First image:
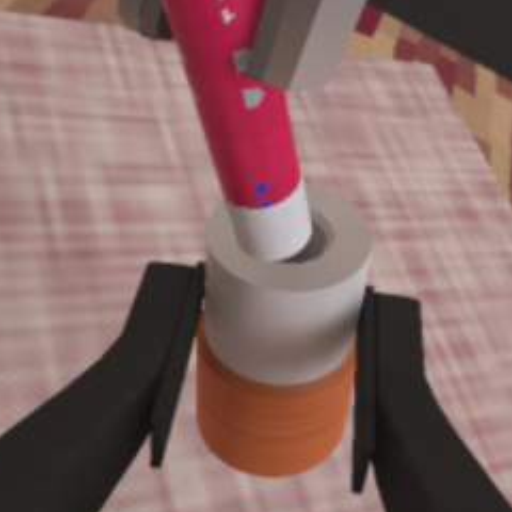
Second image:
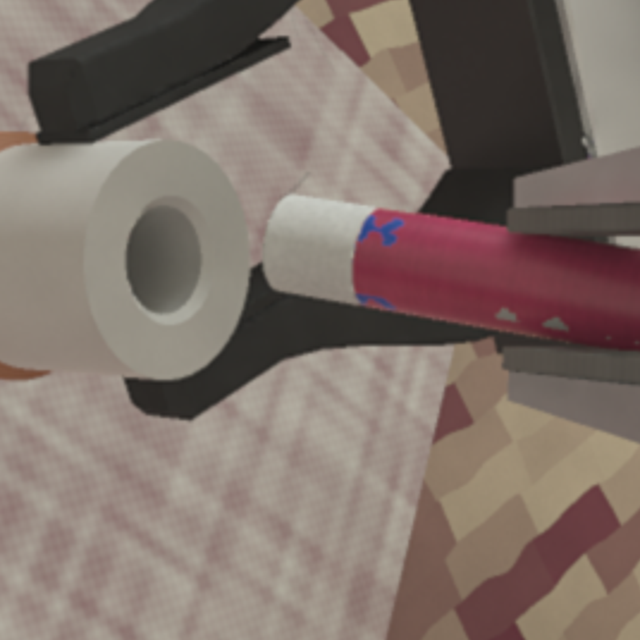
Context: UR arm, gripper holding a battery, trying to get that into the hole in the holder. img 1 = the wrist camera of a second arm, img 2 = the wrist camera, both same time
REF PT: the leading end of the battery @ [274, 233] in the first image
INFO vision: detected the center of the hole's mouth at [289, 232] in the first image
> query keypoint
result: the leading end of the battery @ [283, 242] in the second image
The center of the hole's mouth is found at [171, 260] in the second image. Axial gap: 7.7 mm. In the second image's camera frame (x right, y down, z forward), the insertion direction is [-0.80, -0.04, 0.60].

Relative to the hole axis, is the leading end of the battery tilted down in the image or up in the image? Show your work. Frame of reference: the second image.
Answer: Leading end at [283, 242]
30 mm back along its center line: [544, 285]
If it were straight, that would be at [518, 245]
The difference has a component of 39.6 px down in the image
At about 10.03 px/mm, that's 39.6 / 10.03 = 3.9 mm
Its back end leans asin(3.9 / 30) = 7° that way, so its leading end points up in the image
So: up
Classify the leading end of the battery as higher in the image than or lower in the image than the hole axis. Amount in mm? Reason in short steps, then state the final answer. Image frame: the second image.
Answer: Leading end at [283, 242], hole at [171, 260]
Gap along the axis ≈ 7.7 mm
Pushed straight in, it lands at [229, 241]
Its miss has a component of 19.9 px up in the image
Scale that way ≈ 9.2 px/mm
Offset = 19.9 / 9.2 = 2.2 mm
So: higher, 2.2 mm
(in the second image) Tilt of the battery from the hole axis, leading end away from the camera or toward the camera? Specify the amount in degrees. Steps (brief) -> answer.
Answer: Leading end at [283, 242]
30 mm back along its center line: [544, 285]
If it were straight, that would be at [518, 245]
The difference has a component of 35.6 px away from the camera
At about 5.3 px/mm, that's 35.6 / 5.3 = 6.7 mm
Its back end leans asin(6.7 / 30) = 13° that way, so its leading end points toward the camera
So: toward, 13 degrees
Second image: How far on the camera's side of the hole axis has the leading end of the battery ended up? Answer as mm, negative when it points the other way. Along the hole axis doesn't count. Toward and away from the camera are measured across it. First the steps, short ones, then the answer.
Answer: The second image: leading end at [283, 242], hole at [171, 260]
The first image: leading end at [274, 233], hole at [289, 232]
Let g be the gap along the axis, d the offset away from the second image's camera, and s the offset downward in the second image
s ≈ -2.2 mm
In the second image it looks 12.0 mm out along the axis: 0.73 g + 0.69 d + 0.01 s = 12.0
In the first image it looks -0.3 mm out along the axis: 0.75 g - 0.59 d + 0.29 s = -0.3
Solving: g = 7.7 mm, d = 9.2 mm
So: -9.2
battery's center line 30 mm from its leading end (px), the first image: [229, 58]
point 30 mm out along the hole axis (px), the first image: [307, 59]
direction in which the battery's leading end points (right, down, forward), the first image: [0.11, 0.65, 0.75]
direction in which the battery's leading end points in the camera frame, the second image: [-0.90, -0.17, 0.39]
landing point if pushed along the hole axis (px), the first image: [271, 273]
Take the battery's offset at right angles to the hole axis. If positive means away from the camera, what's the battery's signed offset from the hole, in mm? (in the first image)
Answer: -9.3 mm
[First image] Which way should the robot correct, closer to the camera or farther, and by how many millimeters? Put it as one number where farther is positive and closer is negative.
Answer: +9.3 mm
